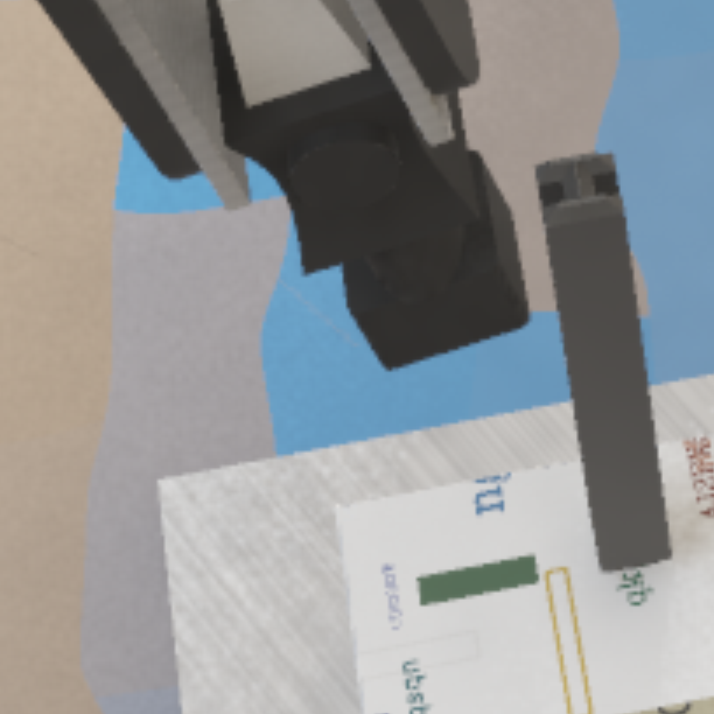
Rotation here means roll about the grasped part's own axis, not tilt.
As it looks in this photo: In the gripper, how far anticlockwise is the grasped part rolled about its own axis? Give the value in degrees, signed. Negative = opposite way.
0
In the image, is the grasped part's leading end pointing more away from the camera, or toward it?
Away
